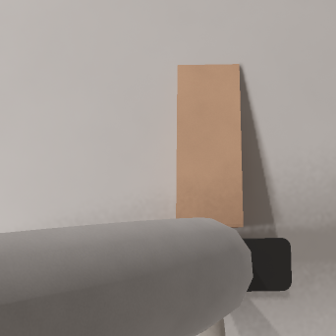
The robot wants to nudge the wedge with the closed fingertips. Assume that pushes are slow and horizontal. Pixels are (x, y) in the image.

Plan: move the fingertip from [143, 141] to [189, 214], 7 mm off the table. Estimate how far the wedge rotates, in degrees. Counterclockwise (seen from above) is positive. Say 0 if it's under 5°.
16
